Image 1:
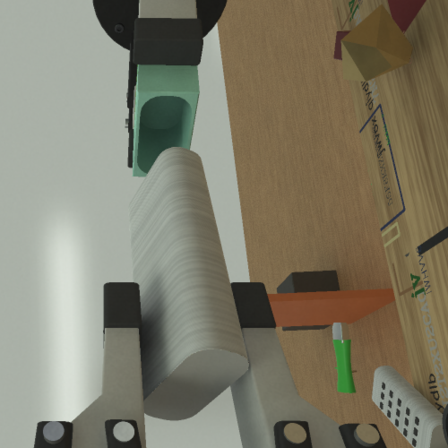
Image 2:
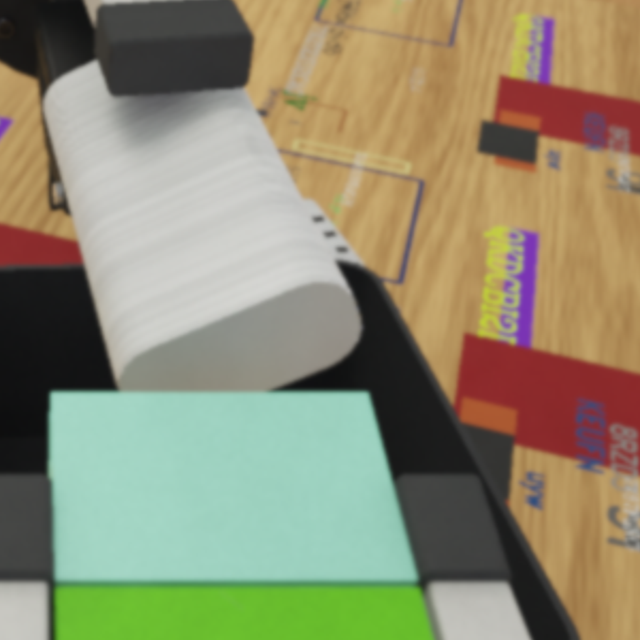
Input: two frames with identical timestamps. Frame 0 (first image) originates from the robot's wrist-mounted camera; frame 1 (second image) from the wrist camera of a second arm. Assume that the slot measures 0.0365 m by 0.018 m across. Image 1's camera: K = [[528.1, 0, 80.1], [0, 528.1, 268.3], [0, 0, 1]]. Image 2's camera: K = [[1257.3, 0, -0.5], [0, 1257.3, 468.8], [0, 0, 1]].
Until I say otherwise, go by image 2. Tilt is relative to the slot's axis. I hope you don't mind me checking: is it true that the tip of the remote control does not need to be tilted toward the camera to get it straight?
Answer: Yes
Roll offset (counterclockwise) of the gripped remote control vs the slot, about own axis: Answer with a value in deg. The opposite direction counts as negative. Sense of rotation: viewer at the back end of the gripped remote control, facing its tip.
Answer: -24
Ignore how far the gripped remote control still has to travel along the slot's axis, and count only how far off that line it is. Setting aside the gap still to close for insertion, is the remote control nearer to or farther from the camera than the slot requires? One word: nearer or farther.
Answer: farther
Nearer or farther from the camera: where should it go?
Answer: nearer
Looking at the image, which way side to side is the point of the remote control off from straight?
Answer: Right
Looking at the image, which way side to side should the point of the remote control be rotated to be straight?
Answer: Left
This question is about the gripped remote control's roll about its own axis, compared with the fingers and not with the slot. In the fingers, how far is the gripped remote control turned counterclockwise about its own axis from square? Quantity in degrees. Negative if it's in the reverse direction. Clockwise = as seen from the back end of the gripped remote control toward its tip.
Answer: -24
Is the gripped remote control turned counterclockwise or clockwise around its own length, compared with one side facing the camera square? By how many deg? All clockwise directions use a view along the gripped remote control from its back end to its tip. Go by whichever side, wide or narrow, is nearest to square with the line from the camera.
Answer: Clockwise, 1°
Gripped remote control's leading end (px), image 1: (163, 187)
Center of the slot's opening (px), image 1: (163, 138)
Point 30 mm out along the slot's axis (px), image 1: (163, 197)
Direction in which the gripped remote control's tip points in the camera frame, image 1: [0.02, -0.72, 0.69]
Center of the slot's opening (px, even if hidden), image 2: (200, 447)
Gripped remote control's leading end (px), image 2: (238, 358)
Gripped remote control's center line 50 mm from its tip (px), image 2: (167, 173)
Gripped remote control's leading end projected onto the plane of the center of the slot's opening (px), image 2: (254, 451)
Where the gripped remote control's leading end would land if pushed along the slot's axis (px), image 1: (163, 153)
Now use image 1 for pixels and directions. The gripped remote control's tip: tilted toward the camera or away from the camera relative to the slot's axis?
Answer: Away
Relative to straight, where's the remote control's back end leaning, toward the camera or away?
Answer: It's leaning toward the camera.
